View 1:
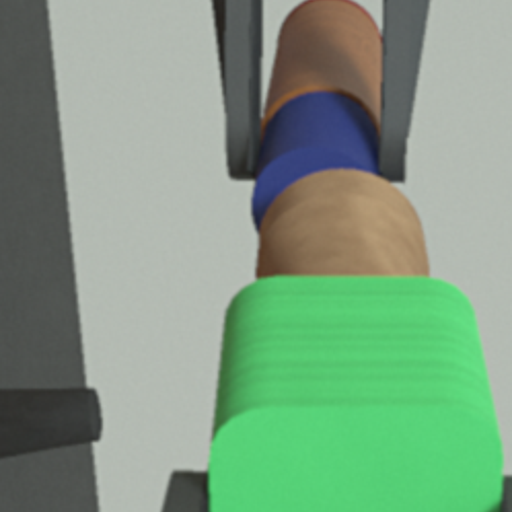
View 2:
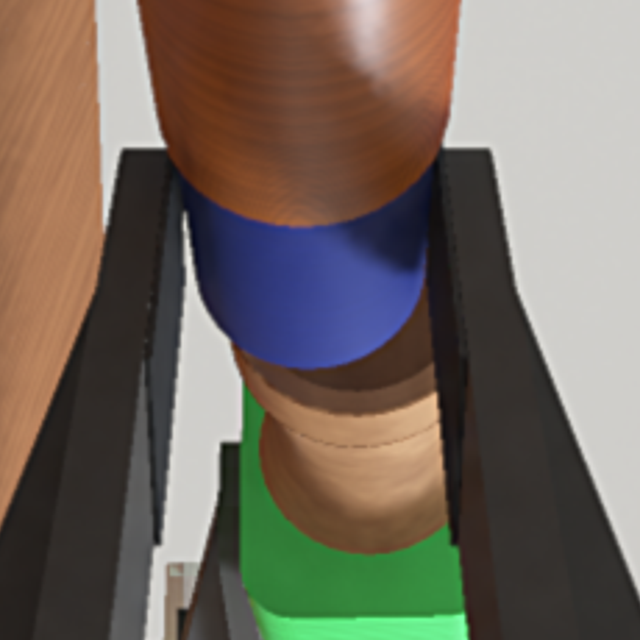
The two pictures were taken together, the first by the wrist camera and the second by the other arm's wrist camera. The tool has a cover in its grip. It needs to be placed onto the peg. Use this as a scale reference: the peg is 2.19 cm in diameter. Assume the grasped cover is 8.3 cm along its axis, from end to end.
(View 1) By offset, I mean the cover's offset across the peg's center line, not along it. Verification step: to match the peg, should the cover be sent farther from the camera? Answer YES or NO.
NO
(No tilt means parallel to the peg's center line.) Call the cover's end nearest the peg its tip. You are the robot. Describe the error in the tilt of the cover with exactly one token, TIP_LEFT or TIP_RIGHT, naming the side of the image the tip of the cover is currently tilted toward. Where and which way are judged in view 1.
TIP_LEFT
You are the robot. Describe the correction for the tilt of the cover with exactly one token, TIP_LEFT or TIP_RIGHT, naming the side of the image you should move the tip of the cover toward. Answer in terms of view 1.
TIP_RIGHT
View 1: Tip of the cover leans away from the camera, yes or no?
No
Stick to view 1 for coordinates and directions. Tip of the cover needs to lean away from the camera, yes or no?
Yes
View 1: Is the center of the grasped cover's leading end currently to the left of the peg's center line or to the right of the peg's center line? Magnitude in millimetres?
right, 4.7 mm
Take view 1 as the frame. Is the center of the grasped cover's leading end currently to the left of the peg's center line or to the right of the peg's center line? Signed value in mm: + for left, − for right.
-4.7
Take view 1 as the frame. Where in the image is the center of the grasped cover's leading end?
(341, 246)
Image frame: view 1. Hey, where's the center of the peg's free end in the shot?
(315, 209)
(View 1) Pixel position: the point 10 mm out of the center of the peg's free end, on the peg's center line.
(313, 232)
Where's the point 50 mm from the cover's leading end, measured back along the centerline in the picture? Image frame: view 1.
(348, 410)
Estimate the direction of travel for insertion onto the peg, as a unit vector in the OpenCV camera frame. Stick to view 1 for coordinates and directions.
[0.00, -0.49, 0.87]
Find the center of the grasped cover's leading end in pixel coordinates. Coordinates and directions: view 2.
(356, 285)
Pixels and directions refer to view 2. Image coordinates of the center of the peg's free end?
(309, 260)
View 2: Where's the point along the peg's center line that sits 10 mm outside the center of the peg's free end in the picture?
(310, 303)
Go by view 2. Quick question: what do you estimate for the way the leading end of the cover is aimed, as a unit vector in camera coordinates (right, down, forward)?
[-0.05, -0.47, -0.88]
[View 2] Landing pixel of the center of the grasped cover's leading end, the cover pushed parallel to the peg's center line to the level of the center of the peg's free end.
(356, 238)
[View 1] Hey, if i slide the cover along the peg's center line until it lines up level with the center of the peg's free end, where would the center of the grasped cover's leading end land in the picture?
(342, 222)
